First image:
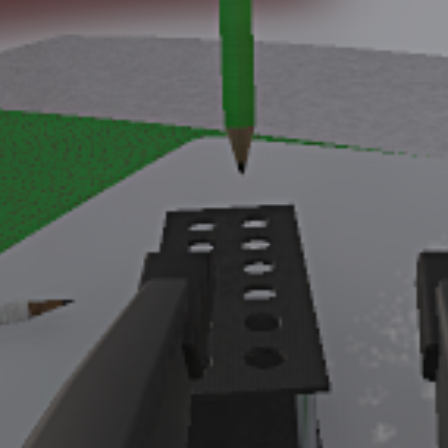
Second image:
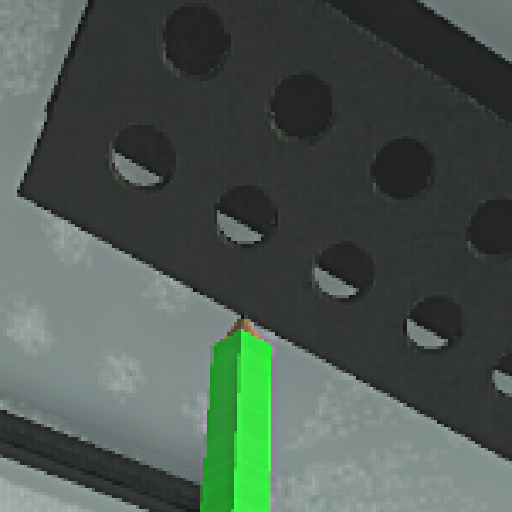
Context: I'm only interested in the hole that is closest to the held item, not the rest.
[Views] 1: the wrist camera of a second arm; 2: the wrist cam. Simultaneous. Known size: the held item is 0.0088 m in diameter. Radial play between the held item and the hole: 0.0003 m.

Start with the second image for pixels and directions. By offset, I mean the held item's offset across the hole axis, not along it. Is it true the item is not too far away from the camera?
Yes
